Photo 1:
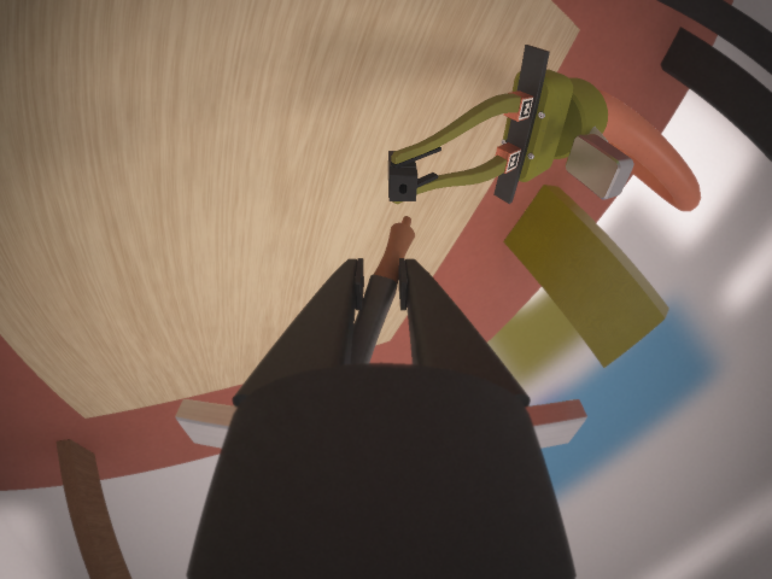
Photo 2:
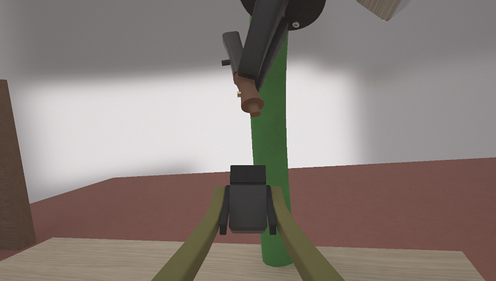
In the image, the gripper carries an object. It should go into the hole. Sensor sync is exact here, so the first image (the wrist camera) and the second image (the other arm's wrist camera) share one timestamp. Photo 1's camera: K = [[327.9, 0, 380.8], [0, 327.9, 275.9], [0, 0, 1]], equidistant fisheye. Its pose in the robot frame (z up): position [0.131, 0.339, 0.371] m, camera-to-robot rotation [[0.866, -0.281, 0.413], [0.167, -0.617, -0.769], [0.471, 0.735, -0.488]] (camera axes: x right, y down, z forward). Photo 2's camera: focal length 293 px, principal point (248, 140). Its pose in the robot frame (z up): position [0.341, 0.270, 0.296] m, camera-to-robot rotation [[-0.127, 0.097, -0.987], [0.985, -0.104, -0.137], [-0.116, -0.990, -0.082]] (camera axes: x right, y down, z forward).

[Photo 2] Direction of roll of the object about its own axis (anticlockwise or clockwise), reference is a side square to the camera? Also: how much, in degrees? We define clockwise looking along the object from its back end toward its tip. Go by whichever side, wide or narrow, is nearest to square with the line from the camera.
Can't tell exactly from this view: probably between 25 deg clockwise and 18 deg anticlockwise. A closer look or another angle would help.
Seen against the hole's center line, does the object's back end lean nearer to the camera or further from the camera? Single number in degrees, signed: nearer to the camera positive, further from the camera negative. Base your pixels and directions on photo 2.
-19
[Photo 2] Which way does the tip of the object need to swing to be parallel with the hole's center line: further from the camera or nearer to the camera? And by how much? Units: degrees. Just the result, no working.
19 deg further
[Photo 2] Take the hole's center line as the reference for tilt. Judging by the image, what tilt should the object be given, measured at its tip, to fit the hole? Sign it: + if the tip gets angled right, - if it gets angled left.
-12°
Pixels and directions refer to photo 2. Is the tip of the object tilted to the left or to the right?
The tip is tilted to the right.
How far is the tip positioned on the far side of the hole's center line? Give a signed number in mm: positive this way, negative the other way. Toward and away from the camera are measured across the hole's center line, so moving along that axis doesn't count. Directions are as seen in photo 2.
0.0
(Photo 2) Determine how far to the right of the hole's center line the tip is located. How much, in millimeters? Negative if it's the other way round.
3.6
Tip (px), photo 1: (407, 220)
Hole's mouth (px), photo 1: (403, 189)
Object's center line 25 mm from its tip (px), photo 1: (388, 271)
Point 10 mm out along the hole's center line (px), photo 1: (404, 201)
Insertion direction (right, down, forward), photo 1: [0.00, -0.75, 0.66]
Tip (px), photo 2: (255, 114)
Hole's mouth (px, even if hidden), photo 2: (248, 169)
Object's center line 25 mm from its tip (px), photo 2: (245, 83)
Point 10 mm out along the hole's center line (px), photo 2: (248, 148)
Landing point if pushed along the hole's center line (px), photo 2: (256, 169)
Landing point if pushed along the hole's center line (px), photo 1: (403, 182)
